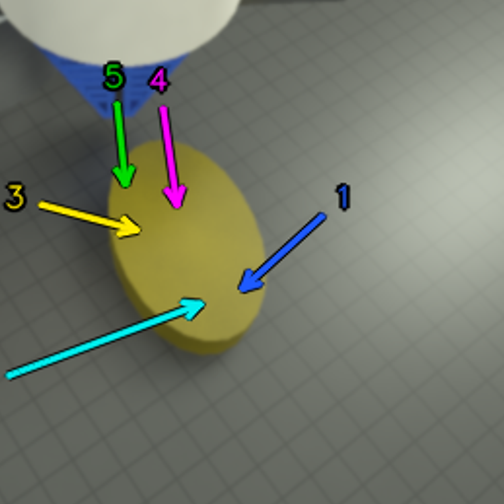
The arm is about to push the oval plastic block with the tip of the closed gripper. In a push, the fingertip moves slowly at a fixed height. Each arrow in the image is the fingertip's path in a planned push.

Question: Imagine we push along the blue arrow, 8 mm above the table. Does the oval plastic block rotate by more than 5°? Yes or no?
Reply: Yes
